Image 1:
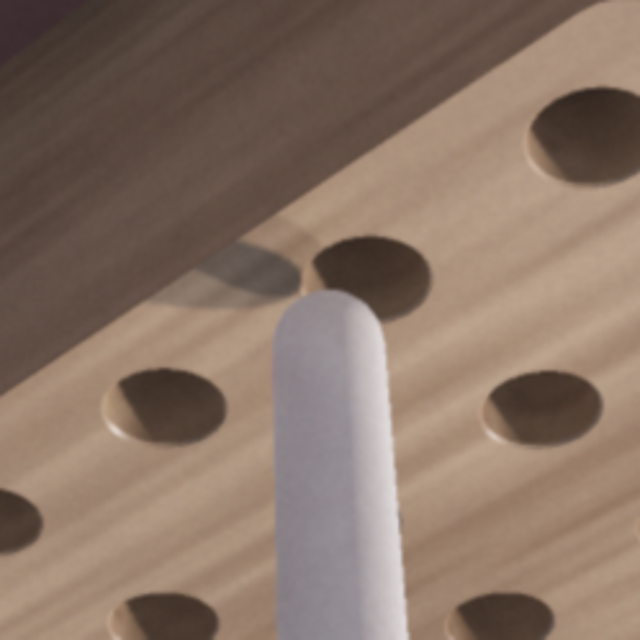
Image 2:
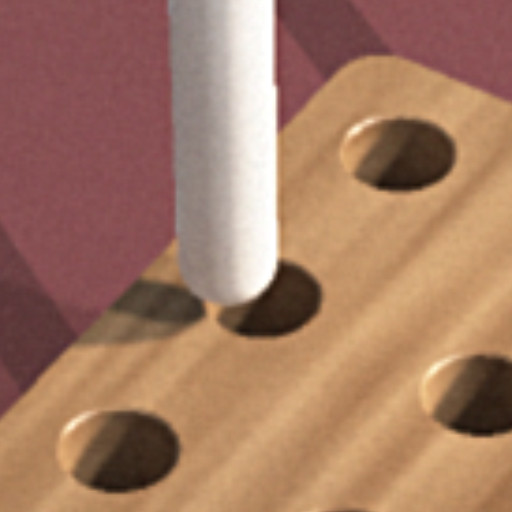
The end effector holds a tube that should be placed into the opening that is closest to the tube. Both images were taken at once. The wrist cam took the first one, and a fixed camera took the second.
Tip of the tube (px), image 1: x=326, y=304
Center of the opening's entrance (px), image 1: x=366, y=281
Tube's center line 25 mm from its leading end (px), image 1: x=340, y=606
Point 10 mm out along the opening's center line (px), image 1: x=375, y=388
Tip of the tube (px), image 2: x=227, y=291
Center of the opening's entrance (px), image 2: x=263, y=297
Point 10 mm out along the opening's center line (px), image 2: x=262, y=209
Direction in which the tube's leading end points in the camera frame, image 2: [0.00, 0.65, 0.76]
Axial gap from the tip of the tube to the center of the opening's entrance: 1.8 mm
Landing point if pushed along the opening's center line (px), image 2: x=227, y=307
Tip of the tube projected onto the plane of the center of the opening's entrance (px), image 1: x=325, y=286

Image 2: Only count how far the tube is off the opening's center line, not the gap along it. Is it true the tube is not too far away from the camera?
Yes

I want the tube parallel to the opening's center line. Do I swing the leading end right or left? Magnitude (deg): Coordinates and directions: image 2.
0°

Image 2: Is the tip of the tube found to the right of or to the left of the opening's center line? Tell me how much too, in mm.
Left, 3.0 mm

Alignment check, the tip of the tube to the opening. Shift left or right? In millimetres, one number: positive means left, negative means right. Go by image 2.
-3.0
